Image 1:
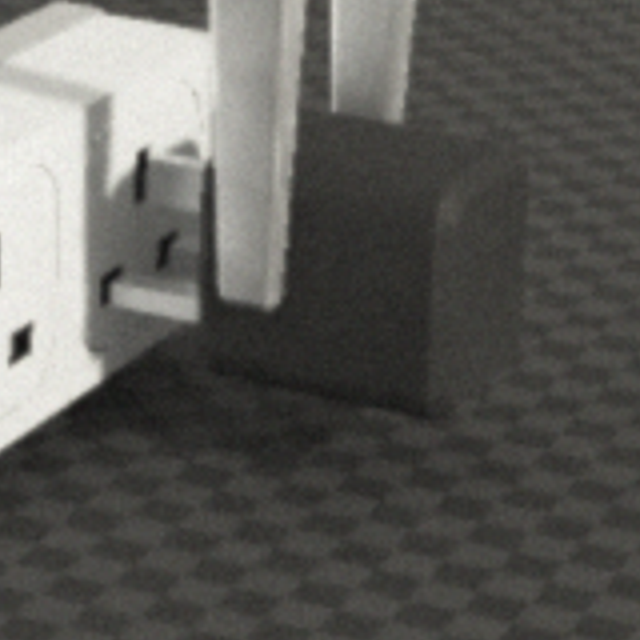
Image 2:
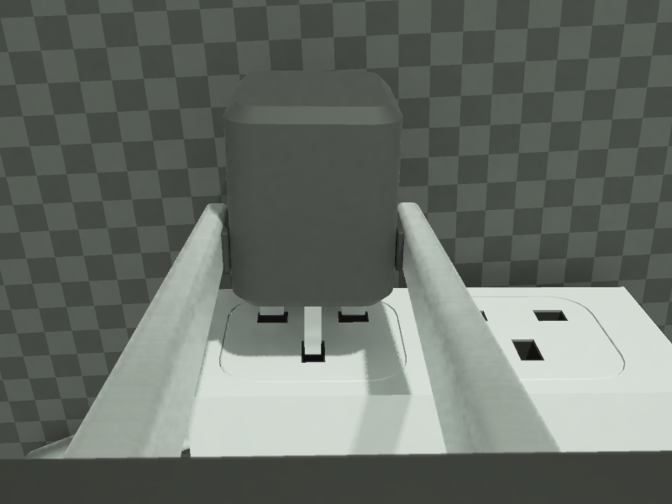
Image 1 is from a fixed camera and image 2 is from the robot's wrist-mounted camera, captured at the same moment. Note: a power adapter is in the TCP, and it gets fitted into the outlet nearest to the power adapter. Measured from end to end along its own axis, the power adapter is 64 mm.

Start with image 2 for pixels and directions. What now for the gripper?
It's lined up and straight, so push it straight in.
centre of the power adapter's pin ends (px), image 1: (148, 217)
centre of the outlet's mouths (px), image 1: (141, 216)
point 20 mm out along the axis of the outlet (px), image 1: (245, 236)
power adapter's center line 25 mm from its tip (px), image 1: (278, 242)
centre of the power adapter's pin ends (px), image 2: (312, 331)
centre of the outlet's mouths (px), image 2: (313, 335)
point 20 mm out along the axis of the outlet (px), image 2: (312, 267)
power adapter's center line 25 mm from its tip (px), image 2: (312, 243)
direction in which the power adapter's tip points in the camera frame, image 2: [-0.01, 0.90, 0.43]
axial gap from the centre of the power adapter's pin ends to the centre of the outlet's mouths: 1 mm
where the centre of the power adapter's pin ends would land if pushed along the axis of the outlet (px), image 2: (312, 335)
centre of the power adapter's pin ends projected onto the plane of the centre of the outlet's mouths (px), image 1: (141, 216)
